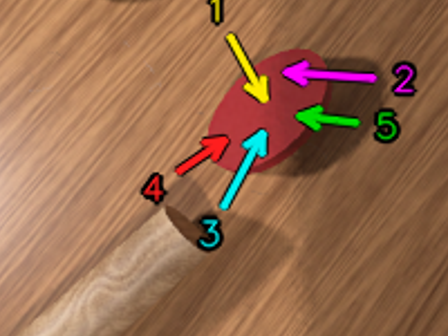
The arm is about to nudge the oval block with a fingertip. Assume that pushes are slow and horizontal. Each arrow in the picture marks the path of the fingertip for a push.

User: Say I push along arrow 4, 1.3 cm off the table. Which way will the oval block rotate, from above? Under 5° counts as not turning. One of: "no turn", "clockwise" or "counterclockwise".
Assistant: no turn
